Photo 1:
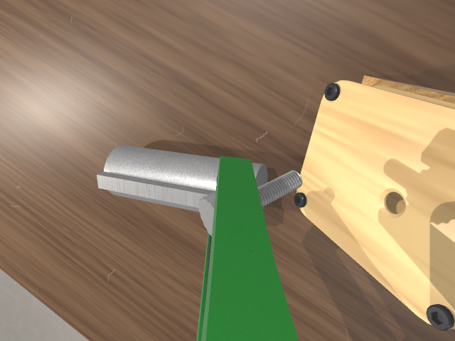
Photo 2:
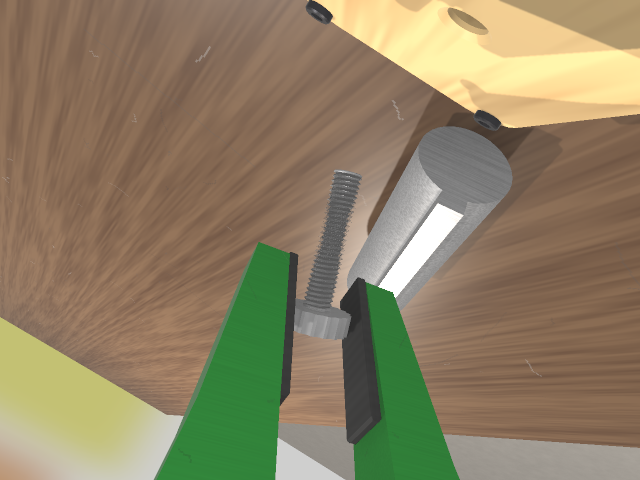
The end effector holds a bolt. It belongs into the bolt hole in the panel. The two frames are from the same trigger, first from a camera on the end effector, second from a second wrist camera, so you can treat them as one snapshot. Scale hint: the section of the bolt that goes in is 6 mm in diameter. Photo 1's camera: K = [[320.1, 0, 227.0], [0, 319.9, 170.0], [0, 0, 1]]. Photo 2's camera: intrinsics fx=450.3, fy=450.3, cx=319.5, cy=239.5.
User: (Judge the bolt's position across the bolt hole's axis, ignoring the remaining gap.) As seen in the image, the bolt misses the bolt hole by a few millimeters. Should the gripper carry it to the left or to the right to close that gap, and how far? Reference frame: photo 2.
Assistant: To the right, 4 mm
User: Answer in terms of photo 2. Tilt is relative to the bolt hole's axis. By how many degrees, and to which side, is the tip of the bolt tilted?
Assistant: 18° to the left
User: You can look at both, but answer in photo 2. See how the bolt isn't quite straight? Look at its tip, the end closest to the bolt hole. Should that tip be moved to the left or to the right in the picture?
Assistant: Right
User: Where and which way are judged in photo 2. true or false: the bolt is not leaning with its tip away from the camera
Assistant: false
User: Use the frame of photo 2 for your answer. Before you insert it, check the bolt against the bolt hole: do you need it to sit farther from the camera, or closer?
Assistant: Closer
